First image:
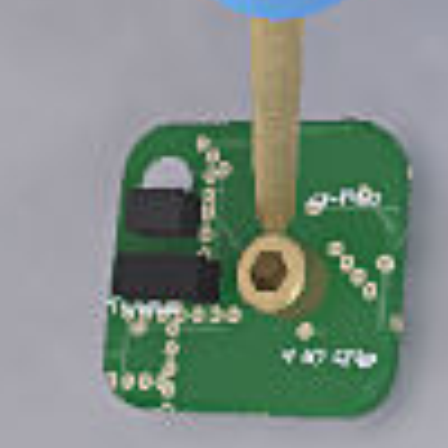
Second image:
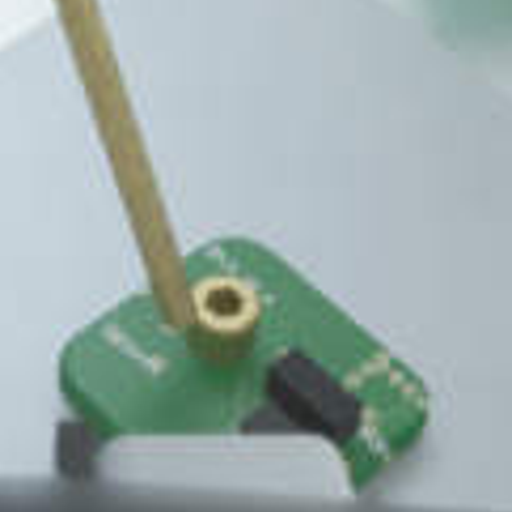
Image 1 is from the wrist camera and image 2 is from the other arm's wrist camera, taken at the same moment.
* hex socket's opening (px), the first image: [268, 271]
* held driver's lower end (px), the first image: [275, 215]
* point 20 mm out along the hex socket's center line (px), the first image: [162, 229]
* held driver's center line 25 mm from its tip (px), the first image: [275, 151]
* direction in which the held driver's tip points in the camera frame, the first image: [0.00, 0.40, 0.92]
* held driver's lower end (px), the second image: [182, 320]
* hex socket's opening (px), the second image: [224, 302]
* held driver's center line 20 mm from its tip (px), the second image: [122, 142]
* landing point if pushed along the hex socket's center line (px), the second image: [182, 325]
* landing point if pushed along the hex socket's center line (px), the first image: [278, 216]
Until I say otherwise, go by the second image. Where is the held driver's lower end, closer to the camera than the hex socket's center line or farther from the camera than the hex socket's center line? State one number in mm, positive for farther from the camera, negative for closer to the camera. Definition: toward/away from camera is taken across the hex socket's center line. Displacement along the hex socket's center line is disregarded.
-3.4
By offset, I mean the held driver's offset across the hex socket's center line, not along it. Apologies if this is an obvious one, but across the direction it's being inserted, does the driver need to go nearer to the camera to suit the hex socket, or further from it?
further
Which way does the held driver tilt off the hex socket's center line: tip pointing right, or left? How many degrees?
20.6° right
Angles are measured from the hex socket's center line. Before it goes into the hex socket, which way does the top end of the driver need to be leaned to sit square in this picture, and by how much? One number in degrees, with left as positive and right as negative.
-20.6°
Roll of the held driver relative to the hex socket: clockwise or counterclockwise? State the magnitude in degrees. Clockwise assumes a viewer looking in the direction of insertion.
Can't tell exactly from this view: probably between 2.0° clockwise and 27.0° counterclockwise. A closer look or another angle would help.
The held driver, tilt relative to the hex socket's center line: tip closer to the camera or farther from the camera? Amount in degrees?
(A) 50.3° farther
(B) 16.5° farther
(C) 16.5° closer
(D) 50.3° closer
C
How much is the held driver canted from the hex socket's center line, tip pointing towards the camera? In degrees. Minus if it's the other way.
16.5
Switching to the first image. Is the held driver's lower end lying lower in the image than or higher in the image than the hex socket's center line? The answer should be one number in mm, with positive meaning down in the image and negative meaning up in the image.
-4.9
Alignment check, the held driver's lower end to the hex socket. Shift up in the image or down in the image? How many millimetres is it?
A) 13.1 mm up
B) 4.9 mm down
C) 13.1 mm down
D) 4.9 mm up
B
